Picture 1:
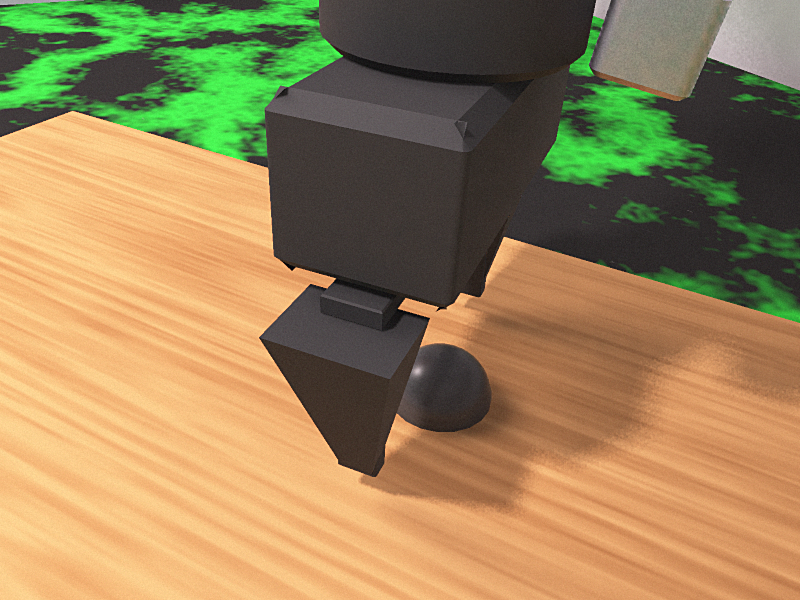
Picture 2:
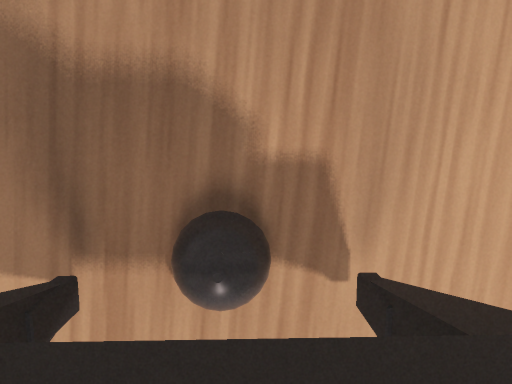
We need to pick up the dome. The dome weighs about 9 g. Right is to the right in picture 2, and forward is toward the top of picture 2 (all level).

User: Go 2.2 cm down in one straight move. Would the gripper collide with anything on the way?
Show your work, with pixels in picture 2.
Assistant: Path of the gripper's tip: (219, 291) to (223, 269)
Height above the table: 1.3 cm to -1.0 cm
After 1.3 cm, a finger hits the table at (362, 261).
Answer: Yes.
